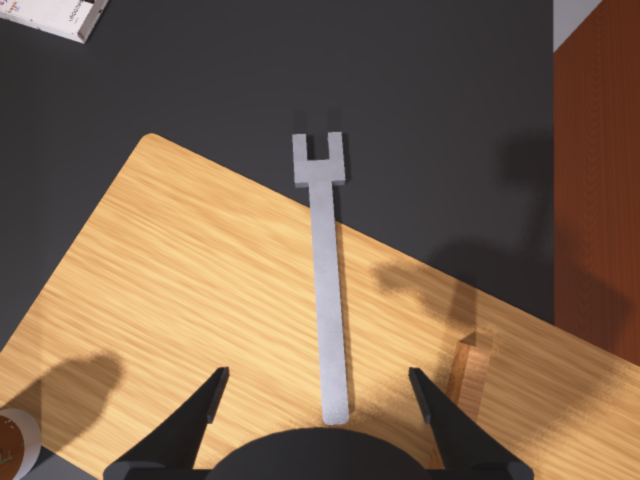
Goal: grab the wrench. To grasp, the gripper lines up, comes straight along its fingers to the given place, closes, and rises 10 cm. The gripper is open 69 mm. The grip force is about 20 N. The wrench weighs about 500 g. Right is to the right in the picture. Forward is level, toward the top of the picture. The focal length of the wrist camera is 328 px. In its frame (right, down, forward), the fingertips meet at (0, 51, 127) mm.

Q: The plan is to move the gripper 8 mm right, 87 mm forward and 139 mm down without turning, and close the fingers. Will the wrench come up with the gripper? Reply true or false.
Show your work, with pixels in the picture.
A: Open fingertips: (287, 230) and (368, 230)
Their height above the table: 8 mm
Way in: clear.
The fingers overlap it by 5 mm from their tips.
Width at the pads: 19 mm
Once gripped, the pads press on it head-on.
Weight: about 500 g
Center of mass: (324, 254)
The pads can hold that.
Answer: true
